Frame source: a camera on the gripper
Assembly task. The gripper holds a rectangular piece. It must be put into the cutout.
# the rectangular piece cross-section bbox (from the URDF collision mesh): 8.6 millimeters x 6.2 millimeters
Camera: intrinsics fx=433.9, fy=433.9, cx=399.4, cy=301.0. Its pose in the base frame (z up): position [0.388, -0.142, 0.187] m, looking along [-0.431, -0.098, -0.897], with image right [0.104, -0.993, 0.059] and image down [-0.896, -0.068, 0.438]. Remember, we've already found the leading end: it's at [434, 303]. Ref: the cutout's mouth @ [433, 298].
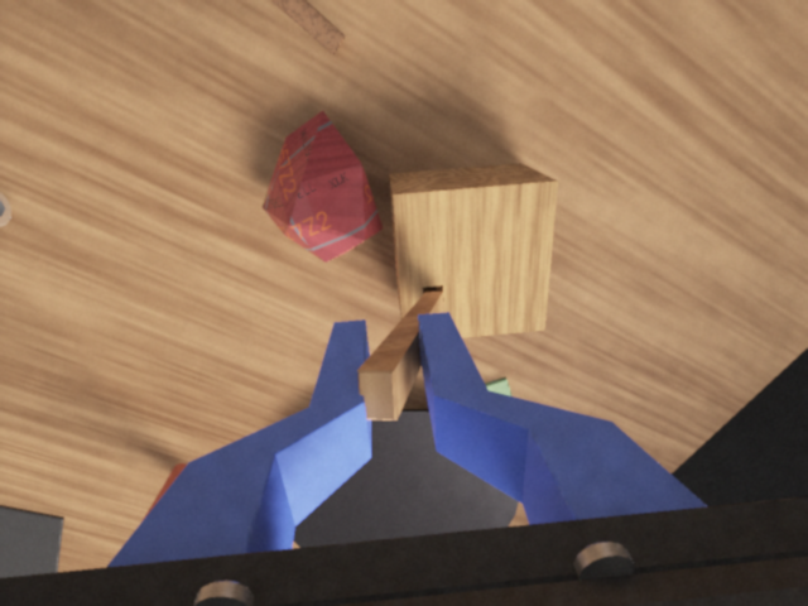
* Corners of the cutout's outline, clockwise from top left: [422, 287], [443, 285], [443, 309], [423, 311]
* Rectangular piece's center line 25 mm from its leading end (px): [424, 319]
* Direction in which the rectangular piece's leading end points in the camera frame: [0.19, -0.18, 0.96]
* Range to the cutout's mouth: 15.5 cm
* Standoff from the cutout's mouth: 4 mm
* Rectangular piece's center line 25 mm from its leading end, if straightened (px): [445, 341]
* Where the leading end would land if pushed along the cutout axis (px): [433, 299]

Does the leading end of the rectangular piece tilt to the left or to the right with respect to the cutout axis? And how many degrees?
9.3 degrees right

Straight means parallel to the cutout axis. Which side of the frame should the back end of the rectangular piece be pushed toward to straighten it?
Right

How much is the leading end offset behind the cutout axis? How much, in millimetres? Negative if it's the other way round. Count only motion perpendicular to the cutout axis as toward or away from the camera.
0

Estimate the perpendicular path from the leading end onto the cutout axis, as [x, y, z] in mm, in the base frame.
[0.2, 0.0, 0.0]

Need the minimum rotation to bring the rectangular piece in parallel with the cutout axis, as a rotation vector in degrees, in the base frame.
[16, -14, 0]

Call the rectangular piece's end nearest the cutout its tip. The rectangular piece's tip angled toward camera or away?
away

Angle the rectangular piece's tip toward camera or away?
toward
